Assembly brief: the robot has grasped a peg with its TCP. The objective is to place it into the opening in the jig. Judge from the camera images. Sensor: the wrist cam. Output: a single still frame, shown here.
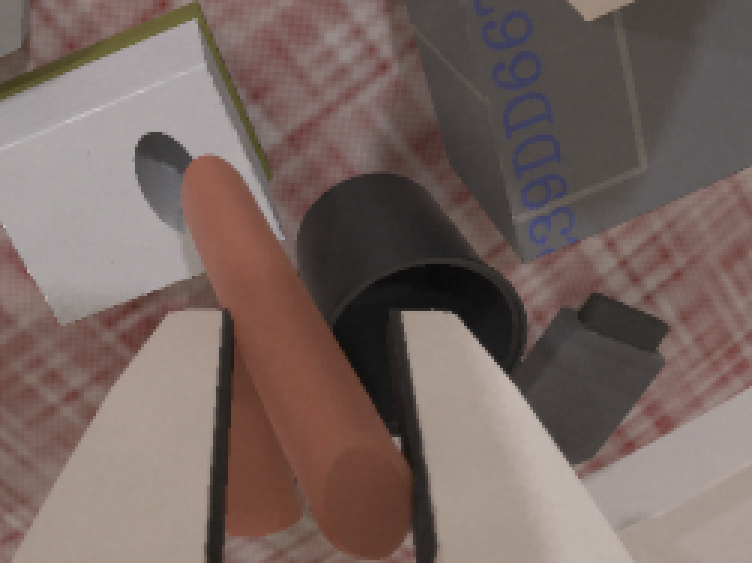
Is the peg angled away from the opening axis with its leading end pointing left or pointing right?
left

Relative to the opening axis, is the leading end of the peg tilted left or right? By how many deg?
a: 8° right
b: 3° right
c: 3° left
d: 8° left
d

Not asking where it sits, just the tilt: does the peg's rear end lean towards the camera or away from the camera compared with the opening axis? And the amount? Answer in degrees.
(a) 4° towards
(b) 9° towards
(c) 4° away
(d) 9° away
c

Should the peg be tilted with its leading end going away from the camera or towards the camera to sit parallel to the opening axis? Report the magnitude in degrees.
4° away

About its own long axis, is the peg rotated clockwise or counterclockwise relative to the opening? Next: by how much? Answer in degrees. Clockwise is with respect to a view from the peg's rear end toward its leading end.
5° clockwise

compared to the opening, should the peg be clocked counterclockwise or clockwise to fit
counterclockwise

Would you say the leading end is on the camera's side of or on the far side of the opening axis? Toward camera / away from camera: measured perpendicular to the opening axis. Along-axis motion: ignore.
camera's side

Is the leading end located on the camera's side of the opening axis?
yes

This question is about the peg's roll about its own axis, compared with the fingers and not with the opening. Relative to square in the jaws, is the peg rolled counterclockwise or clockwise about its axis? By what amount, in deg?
17° counterclockwise

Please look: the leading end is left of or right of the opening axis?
right

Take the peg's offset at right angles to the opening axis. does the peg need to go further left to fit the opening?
yes

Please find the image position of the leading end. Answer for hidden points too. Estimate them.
(219, 209)

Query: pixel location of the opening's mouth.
(171, 183)

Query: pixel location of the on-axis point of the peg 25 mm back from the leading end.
(261, 297)

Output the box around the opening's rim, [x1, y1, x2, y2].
[134, 131, 209, 233]

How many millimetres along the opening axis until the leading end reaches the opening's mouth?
26.5 mm

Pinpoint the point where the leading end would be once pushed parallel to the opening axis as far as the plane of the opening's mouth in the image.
(207, 145)

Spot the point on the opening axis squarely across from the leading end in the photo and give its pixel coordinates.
(177, 252)
